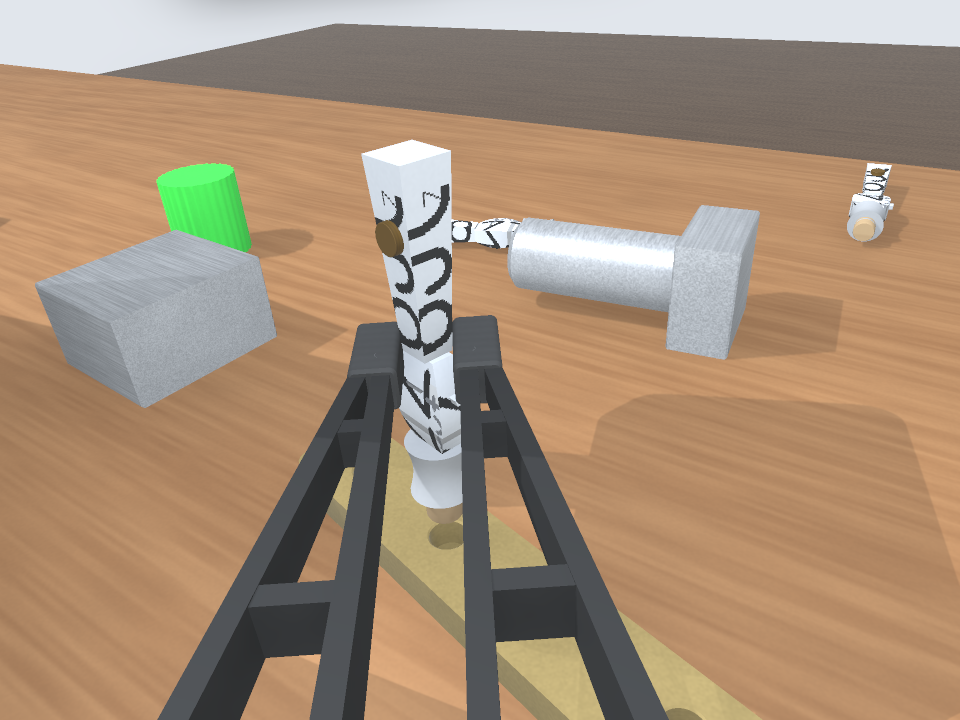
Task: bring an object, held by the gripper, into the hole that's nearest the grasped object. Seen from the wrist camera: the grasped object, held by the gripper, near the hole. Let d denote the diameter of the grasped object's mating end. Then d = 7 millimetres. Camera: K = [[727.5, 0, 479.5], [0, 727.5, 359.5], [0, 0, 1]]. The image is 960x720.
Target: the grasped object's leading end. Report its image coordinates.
[445, 511]
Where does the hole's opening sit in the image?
[448, 534]
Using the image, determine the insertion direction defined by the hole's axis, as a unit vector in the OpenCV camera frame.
[0.06, 0.85, 0.53]
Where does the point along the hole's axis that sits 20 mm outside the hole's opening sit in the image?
[439, 455]
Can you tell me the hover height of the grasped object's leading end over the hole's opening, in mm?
7.9 mm
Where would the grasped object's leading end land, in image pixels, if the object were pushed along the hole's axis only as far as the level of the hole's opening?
[448, 540]
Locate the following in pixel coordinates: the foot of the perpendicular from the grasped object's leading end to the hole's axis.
[444, 504]
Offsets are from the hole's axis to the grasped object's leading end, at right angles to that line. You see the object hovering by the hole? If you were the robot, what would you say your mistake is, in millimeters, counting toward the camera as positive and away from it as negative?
+1.8 mm
